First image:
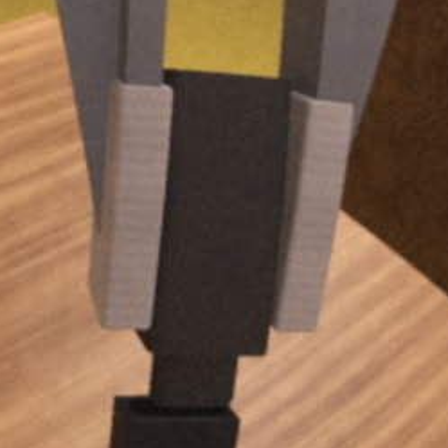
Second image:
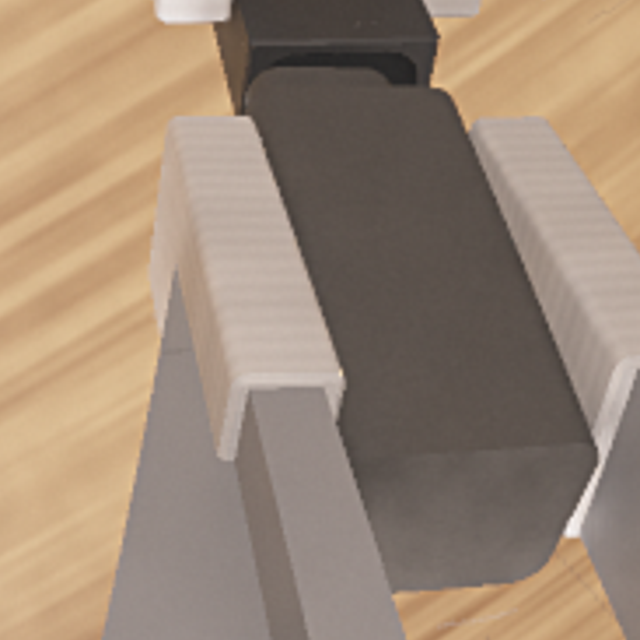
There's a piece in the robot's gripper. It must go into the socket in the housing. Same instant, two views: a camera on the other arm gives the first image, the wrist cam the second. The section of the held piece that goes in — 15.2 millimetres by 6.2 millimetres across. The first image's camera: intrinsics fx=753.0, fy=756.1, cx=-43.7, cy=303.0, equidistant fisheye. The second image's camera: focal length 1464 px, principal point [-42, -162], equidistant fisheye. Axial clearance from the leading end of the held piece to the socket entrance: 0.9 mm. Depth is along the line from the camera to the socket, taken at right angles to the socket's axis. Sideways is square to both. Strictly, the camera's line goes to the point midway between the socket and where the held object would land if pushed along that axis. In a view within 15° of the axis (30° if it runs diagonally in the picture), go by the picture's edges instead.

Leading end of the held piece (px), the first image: [190, 401]
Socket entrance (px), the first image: [176, 405]
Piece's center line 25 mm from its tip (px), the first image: [205, 257]
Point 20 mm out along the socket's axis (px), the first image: [188, 292]
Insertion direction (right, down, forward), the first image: [-0.01, 0.97, 0.26]
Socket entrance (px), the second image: [339, 85]
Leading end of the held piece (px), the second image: [317, 91]
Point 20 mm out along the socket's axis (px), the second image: [383, 214]
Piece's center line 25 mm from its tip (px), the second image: [370, 259]
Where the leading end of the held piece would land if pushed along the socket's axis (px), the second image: [316, 85]
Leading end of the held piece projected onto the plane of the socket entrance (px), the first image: [190, 405]
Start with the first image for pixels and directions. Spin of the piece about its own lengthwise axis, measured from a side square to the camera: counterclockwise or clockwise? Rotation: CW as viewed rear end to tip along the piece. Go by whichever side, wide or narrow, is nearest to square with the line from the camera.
Counterclockwise
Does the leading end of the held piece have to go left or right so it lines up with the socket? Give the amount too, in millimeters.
2.4 mm left
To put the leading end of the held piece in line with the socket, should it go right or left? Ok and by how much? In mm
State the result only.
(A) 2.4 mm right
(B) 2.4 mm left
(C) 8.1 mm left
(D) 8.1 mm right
B
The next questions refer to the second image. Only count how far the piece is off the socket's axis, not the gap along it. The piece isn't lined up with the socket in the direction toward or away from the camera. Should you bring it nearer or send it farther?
Farther
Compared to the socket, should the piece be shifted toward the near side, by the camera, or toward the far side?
Toward the far side, 1.0 mm.
